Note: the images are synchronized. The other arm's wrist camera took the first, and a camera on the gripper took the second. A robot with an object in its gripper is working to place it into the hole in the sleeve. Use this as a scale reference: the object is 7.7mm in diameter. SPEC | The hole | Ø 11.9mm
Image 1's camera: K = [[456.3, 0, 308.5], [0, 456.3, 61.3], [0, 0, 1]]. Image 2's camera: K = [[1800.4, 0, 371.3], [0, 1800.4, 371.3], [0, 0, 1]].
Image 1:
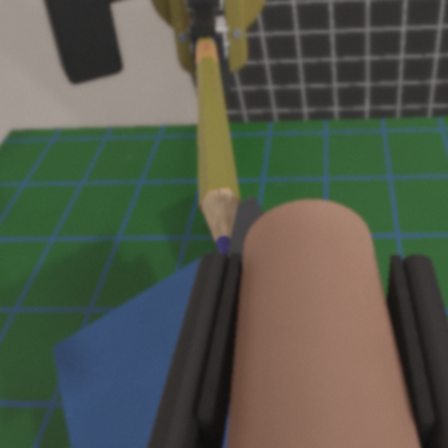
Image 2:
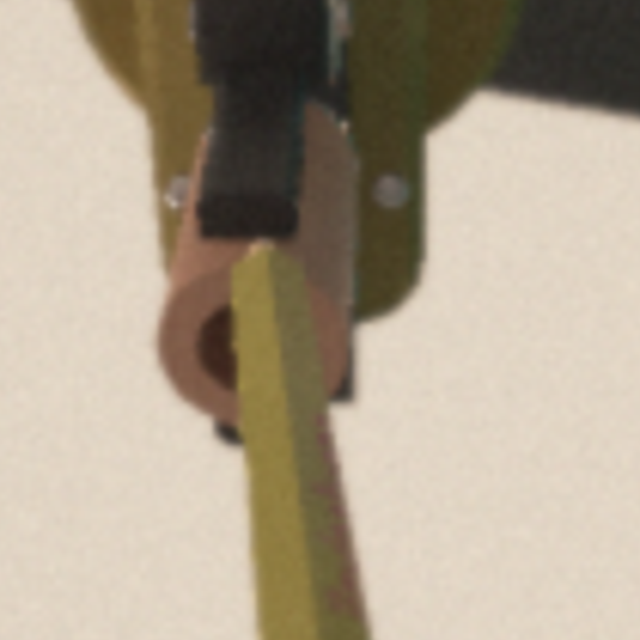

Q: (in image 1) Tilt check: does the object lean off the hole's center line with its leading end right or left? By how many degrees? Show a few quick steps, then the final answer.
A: Leading end at [224, 255]
50 mm back along its center line: [212, 122]
If it were straight, that would be at [245, 100]
The difference has a component of 32.4 px left
At about 3.86 px/mm, that's 32.4 / 3.86 = 8.4 mm
Its tail end leans asin(8.4 / 50) = 10° that way, so its leading end points right
Answer: Right, 10 degrees

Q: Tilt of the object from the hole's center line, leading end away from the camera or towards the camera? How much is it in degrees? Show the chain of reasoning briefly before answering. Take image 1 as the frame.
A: Leading end at [224, 255]
50 mm back along its center line: [212, 122]
If it were straight, that would be at [245, 100]
The difference has a component of 20.8 px away from the camera
At about 3.28 px/mm, that's 20.8 / 3.28 = 6.3 mm
Its tail end leans asin(6.3 / 50) = 7° that way, so its leading end points towards the camera
Answer: Towards, 7 degrees

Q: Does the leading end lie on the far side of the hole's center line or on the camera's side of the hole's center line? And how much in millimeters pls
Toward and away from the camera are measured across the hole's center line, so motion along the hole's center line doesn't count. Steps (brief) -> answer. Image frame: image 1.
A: Image 1: leading end at [224, 255], hole at [308, 249]
Image 2: leading end at [261, 239], hole at [252, 348]
Let g be the gap along the axis, d the offset away from image 1's camera, and s the offset to the right in image 1
s ≈ -13.4 mm
In image 1 it looks 0.1 mm out along the axis: 0.74 g - 0.67 d - 0.08 s = 0.1
In image 2 it looks -0.6 mm across the axis (right is positive): 0.97 d + 0.23 s = -0.6
Solving: g = 1.0 mm, d = 2.6 mm
Answer: Far side, 2.6 mm

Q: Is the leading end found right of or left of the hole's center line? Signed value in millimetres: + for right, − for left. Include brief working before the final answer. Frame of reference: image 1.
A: Leading end at [224, 255], hole at [308, 249]
Gap along the axis ≈ 1.2 mm
Pushed straight in, it lands at [223, 261]
Its miss has a component of 84.1 px left
Scale that way ≈ 6.29 px/mm
Offset = 84.1 / 6.29 = 13.4 mm
Answer: -13.4

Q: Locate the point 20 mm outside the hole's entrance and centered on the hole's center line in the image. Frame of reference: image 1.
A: [302, 169]

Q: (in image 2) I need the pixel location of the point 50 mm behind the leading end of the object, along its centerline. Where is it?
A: [287, 442]

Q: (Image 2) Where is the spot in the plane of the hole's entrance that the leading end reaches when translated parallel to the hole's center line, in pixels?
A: [262, 234]
